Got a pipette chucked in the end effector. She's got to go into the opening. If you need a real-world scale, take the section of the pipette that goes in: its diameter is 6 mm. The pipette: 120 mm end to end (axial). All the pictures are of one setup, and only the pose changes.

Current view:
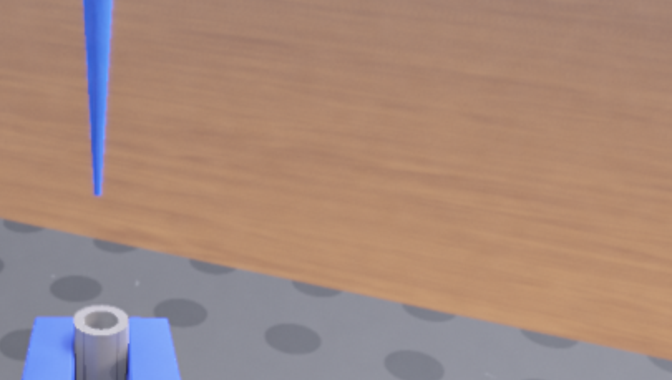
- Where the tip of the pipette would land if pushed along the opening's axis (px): [97, 309]
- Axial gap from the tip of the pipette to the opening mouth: 23.3 mm

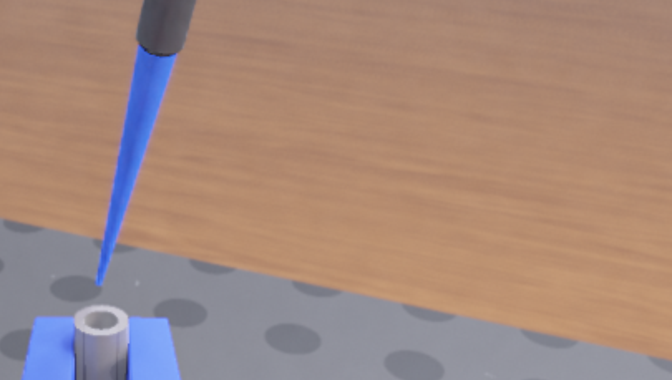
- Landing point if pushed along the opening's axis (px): [98, 301]
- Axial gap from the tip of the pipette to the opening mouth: 4.0 mm

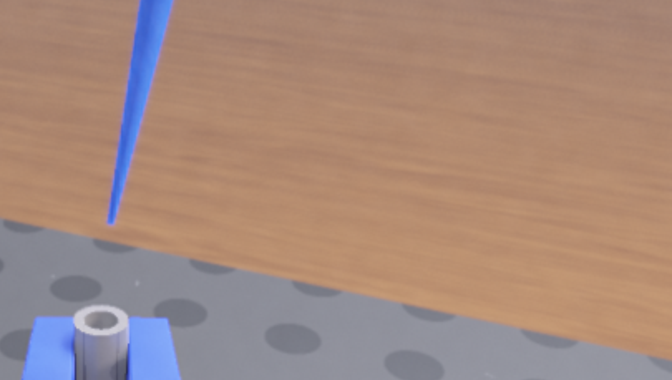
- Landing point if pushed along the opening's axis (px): [109, 327]
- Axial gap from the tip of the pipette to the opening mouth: 20.8 mm

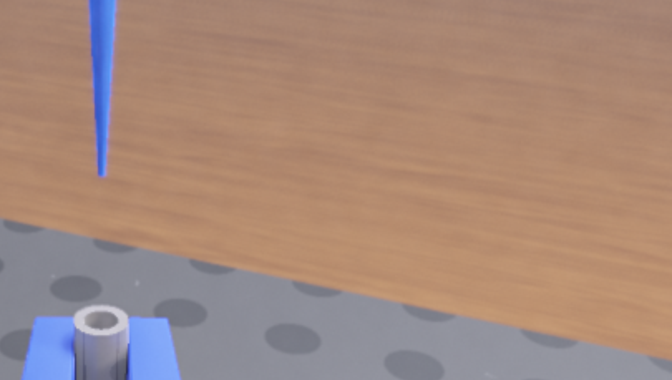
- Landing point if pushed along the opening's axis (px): [101, 320]
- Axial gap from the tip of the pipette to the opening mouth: 28.5 mm

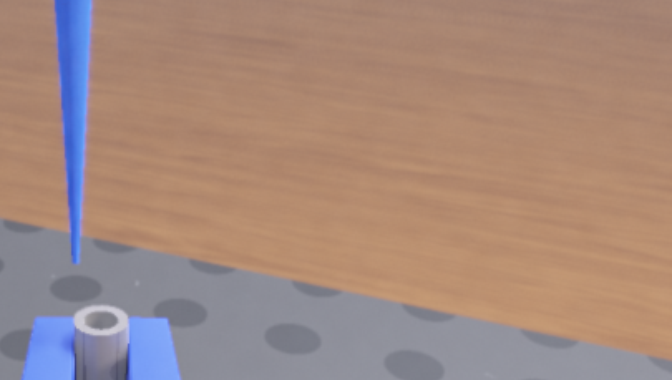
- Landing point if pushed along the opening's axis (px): [76, 302]
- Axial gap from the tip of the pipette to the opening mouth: 8.6 mm
